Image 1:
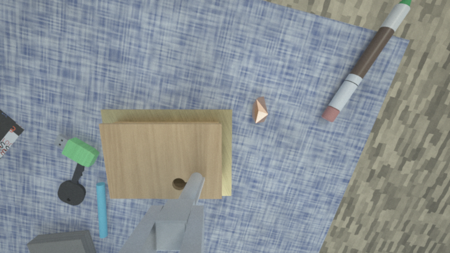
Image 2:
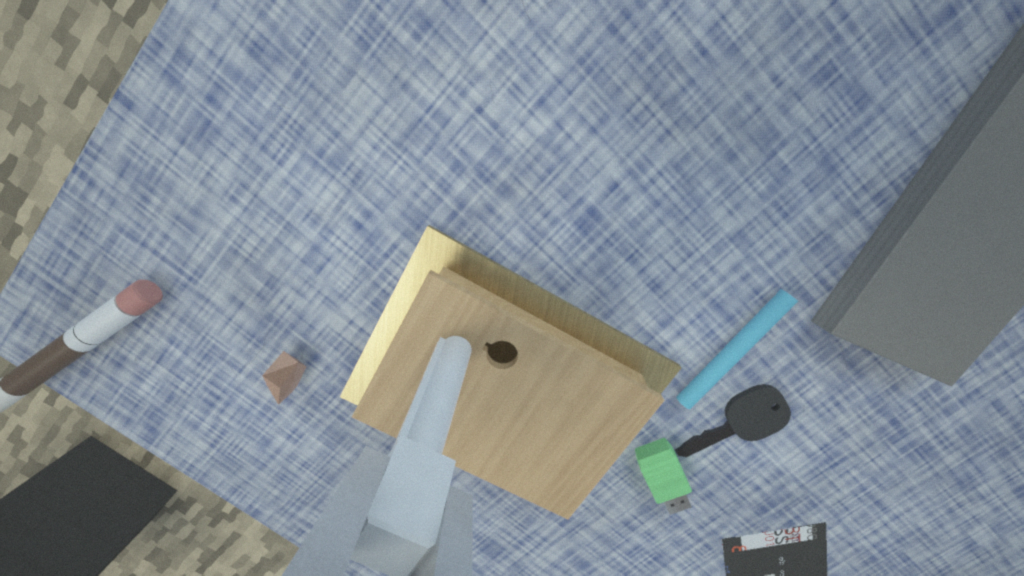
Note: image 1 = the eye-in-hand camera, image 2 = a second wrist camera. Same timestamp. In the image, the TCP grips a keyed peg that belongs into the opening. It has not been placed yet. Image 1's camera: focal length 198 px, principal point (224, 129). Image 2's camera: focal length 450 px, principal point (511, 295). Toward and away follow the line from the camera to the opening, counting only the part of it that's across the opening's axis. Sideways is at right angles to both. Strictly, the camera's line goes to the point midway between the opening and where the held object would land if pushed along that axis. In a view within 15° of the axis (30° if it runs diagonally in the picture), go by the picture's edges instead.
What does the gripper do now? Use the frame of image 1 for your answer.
Tilt the keyed peg's back end 3° right and 7° to the far side, pivoting on its leading end. Shift the keyed peg 13.7 mm left and 12.4 mm to the far side. Then slide it straight in.
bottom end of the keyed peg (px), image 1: (196, 178)
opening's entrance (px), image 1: (178, 184)
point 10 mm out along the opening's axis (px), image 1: (176, 189)
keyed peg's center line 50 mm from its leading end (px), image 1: (185, 203)
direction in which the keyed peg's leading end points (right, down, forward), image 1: [0.01, -0.11, 0.99]
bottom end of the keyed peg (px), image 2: (456, 348)
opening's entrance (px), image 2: (502, 355)
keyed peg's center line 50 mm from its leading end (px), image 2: (425, 439)
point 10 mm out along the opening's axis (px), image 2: (501, 367)
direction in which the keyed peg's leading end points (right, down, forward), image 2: [0.08, -0.44, 0.89]
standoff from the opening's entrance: 0.9 mm
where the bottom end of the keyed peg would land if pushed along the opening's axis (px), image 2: (456, 347)
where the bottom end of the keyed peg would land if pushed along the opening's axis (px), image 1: (196, 178)
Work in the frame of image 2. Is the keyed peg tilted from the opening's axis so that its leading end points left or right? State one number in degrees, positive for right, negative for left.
2
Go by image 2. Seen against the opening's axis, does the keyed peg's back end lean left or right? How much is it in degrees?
left, 2°
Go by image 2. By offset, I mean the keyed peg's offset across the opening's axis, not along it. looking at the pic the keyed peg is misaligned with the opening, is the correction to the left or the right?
to the right
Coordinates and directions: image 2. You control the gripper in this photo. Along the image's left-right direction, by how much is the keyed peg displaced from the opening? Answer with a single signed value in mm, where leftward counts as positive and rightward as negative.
+18.5 mm
